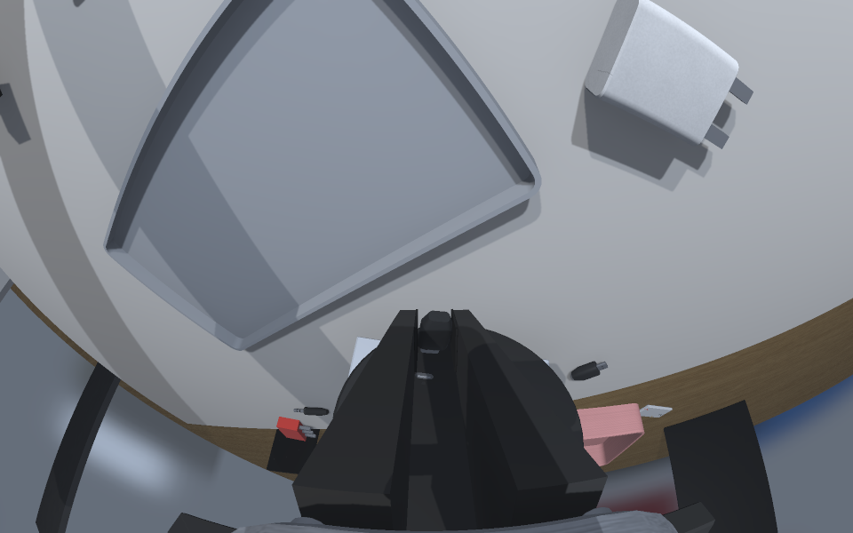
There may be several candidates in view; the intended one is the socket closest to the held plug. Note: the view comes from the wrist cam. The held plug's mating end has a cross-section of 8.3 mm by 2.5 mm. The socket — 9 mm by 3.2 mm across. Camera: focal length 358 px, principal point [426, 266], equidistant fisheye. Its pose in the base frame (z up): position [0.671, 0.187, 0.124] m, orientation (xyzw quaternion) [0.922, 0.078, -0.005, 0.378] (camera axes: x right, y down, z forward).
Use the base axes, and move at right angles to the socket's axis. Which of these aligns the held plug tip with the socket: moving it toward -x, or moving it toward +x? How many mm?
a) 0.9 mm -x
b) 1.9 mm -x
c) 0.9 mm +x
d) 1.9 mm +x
c
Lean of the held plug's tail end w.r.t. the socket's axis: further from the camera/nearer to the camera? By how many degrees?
0°
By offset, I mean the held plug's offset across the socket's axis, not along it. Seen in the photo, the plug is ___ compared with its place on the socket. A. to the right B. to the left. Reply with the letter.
B
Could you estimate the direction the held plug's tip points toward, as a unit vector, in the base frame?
[0.00, -1.00, 0.00]
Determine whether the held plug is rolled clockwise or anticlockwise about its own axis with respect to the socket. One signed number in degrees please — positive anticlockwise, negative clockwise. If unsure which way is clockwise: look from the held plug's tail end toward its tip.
4
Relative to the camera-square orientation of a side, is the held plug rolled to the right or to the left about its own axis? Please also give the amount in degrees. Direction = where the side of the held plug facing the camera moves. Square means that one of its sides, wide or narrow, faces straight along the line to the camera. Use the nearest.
Right, 14°
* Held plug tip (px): [429, 351]
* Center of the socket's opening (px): [424, 375]
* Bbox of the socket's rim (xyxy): [415, 372, 433, 379]
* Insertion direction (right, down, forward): [-0.14, 0.70, 0.70]
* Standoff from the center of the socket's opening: 24.5 mm
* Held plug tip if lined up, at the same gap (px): [431, 351]
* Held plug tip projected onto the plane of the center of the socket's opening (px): [422, 375]
